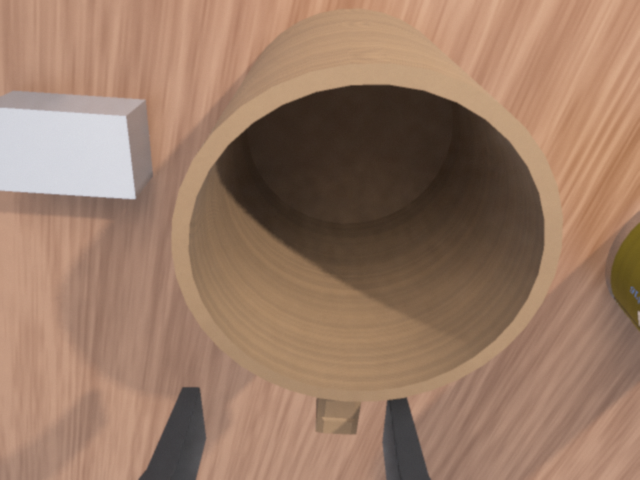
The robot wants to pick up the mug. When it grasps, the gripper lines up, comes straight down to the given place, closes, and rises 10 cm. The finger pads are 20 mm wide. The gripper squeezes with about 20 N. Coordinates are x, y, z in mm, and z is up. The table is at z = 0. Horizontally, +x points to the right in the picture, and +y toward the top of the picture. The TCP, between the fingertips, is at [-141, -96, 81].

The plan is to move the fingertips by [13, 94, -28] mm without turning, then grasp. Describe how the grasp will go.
A finger hits the mug on the way in.

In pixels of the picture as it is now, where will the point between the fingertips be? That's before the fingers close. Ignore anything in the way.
[344, 41]

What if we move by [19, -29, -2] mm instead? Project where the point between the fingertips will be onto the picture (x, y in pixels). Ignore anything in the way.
[360, 479]

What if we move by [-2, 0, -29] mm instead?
[292, 346]

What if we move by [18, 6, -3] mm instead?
[360, 391]

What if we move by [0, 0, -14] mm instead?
[296, 380]
